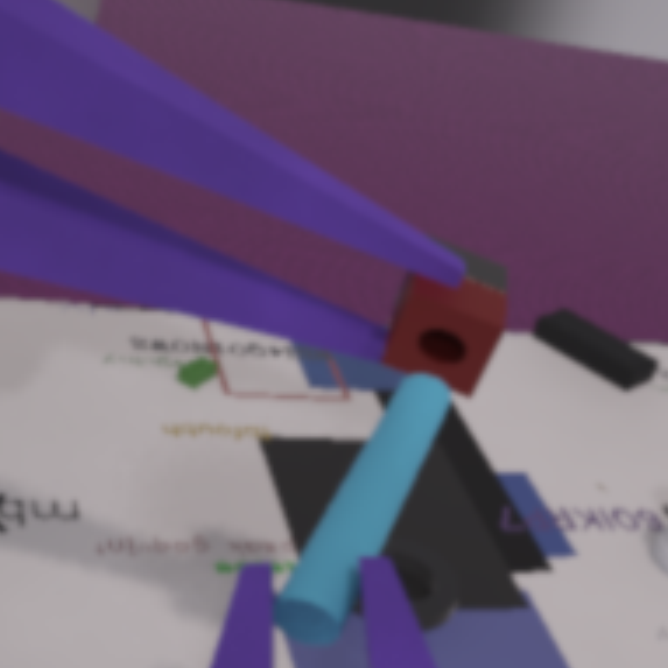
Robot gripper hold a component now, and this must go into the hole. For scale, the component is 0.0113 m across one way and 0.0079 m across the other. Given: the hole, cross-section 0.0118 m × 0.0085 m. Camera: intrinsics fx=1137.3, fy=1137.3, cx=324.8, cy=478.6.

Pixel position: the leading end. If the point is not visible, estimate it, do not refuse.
[425, 392]

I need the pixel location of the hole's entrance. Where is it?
[442, 346]

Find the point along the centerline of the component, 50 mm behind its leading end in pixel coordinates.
[365, 507]

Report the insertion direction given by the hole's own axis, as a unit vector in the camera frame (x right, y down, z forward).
[0.14, -0.53, 0.83]

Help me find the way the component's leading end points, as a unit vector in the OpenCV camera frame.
[0.29, -0.47, 0.84]

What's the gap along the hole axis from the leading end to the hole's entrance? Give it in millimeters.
25.8 mm

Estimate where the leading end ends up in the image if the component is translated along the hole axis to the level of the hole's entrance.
[433, 340]

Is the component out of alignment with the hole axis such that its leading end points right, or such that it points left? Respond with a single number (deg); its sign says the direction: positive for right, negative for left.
9

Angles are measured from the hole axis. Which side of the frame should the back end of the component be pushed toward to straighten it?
Right

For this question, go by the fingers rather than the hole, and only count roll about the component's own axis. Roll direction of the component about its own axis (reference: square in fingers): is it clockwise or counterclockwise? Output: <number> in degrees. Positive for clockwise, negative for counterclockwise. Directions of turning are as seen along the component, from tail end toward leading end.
13

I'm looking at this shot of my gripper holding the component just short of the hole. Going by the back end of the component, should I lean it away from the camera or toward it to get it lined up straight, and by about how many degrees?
Away from the camera, 3°

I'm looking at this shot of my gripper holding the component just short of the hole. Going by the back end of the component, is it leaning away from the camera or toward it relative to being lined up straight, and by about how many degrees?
Toward the camera, 3°

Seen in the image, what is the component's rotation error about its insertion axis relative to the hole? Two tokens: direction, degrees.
anticlockwise 10

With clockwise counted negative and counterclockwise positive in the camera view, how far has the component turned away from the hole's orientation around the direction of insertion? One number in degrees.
+10°

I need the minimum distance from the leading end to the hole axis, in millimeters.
2.6 mm

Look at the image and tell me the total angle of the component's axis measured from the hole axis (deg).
9°
